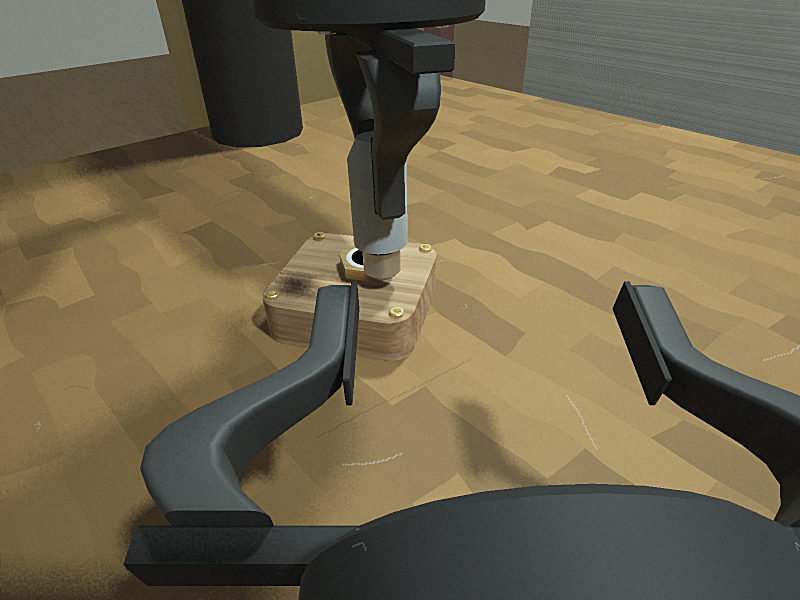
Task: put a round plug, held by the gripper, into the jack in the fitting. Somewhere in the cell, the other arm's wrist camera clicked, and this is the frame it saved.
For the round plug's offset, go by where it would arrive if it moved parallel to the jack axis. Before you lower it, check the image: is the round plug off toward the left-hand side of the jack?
No

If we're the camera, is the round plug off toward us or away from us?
toward us

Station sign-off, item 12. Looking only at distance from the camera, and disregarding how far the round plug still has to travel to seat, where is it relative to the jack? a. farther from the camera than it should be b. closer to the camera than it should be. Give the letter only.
b

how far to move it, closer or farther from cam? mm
farther, 15.1 mm
